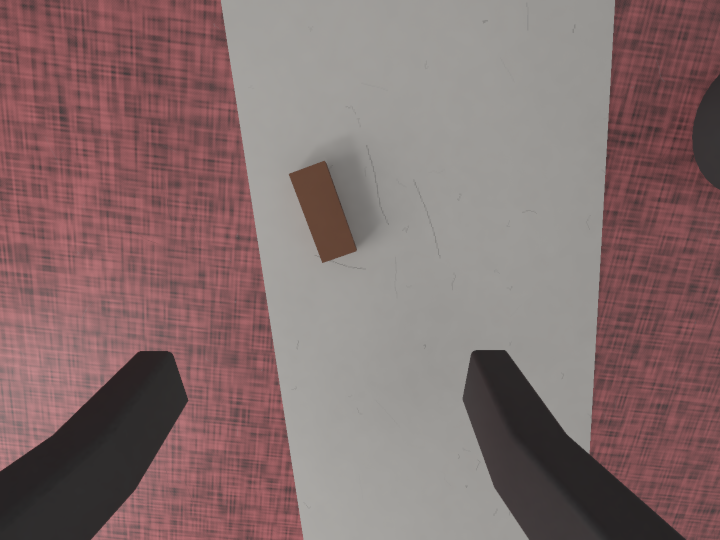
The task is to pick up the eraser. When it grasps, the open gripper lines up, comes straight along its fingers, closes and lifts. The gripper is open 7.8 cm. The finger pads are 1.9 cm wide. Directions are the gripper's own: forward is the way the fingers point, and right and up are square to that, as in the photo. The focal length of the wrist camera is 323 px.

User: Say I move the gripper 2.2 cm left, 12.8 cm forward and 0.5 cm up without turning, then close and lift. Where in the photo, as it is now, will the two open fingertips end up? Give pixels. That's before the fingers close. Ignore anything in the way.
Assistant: [244, 219] and [370, 218]

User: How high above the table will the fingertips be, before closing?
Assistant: 1.2 cm

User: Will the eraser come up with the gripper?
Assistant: Yes.
